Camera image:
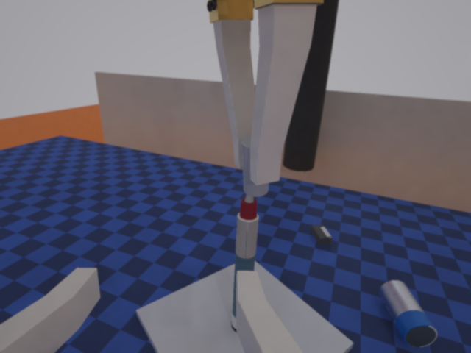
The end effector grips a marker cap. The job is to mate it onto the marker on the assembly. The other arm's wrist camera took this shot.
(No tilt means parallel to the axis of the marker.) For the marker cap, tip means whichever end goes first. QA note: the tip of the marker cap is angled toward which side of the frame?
Right

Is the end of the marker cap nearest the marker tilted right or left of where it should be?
right

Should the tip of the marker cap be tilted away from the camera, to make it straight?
No

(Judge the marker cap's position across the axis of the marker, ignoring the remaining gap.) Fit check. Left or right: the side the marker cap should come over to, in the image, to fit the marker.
Left
